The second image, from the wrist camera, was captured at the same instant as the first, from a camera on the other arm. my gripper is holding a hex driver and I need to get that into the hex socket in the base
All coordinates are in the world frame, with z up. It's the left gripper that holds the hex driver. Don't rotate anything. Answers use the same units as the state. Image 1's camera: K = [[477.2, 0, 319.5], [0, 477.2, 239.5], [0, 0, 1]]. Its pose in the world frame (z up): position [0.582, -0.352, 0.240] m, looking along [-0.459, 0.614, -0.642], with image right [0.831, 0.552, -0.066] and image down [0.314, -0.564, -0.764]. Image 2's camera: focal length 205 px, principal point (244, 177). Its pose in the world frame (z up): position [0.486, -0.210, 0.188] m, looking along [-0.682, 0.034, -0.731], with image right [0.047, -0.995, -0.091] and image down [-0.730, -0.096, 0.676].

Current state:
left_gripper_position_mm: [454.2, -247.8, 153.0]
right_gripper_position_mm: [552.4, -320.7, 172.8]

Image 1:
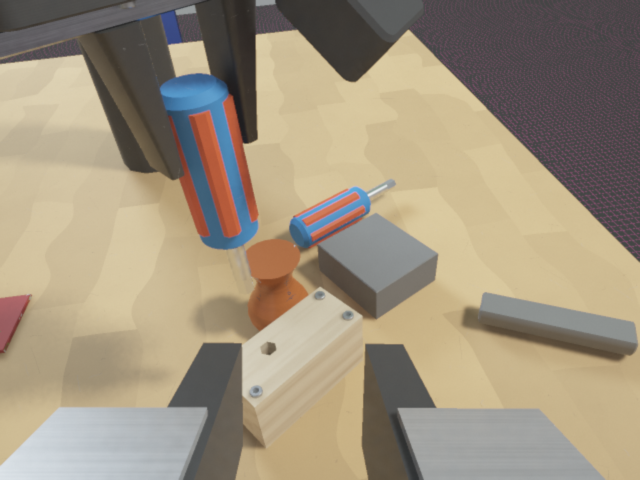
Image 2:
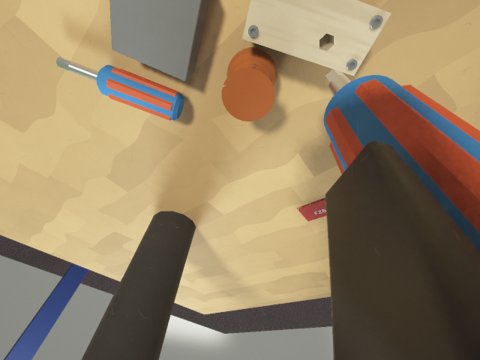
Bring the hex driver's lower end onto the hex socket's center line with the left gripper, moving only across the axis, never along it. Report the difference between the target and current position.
[8.3, -1.9, 0.0]

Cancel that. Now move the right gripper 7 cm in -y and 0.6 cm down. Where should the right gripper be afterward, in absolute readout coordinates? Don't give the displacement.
[552.4, -390.7, 166.8]
